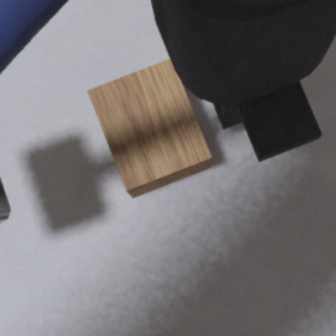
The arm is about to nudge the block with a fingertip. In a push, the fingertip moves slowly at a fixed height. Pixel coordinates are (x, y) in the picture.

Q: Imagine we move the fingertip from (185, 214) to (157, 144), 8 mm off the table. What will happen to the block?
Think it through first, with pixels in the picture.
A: In the picture, it goes mostly up.
The center of mass is at (151, 130).
The push's line passes through the center of mass.
Pushing up, through the center of mass, slides it with almost no turn.
Answer: It slides along with almost no turn.
